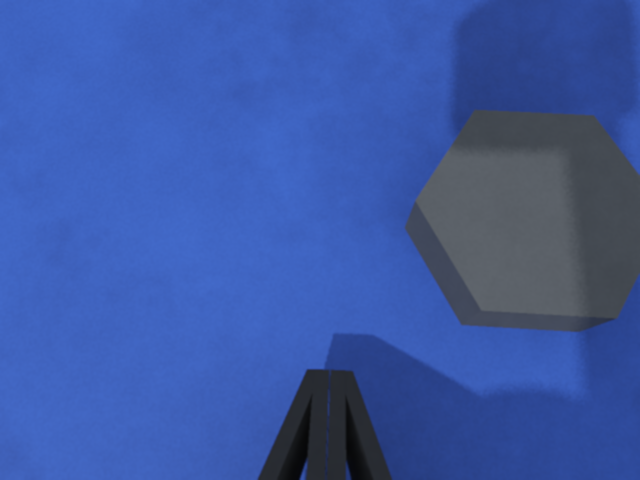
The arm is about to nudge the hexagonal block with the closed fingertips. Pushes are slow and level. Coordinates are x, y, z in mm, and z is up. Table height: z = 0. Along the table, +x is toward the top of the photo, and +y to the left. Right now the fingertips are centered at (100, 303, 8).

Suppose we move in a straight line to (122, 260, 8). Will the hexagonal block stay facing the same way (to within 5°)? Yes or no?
No
